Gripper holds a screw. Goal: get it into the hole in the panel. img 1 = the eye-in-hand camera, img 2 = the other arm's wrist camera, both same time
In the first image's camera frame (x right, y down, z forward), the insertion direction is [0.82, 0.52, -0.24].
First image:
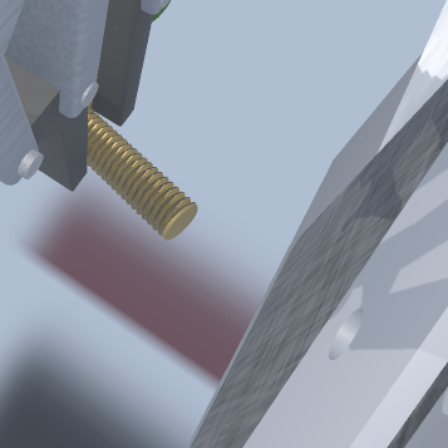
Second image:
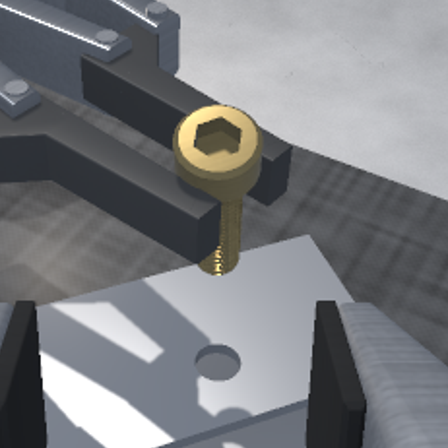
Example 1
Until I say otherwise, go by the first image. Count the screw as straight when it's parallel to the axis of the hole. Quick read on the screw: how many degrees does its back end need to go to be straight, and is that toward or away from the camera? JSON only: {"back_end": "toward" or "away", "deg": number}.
{"back_end": "toward", "deg": 14}

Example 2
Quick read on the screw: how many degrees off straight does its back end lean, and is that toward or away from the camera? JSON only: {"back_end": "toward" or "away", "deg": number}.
{"back_end": "away", "deg": 14}

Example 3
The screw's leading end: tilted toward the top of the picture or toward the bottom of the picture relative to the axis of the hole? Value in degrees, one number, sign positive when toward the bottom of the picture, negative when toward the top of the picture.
11

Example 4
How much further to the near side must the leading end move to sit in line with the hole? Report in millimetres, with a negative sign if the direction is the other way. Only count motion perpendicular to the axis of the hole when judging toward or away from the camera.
-2

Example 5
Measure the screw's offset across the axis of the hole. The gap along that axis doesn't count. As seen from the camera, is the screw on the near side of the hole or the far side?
near

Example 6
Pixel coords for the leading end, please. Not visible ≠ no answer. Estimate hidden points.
(181, 223)

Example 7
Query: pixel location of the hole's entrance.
(345, 334)

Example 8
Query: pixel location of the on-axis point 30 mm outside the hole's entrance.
(208, 246)

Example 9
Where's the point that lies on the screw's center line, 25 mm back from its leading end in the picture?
(101, 147)

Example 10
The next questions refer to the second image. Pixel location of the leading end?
(217, 256)

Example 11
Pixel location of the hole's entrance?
(217, 362)

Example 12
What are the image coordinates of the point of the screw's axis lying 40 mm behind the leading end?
(217, 155)

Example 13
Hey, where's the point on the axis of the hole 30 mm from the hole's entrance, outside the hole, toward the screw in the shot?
(223, 280)

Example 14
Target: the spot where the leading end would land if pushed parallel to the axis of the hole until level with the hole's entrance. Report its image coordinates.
(210, 359)

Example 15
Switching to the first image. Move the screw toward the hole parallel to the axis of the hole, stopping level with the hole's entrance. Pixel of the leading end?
(350, 330)

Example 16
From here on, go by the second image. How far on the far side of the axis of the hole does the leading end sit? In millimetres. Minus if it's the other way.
1

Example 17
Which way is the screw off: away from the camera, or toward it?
away
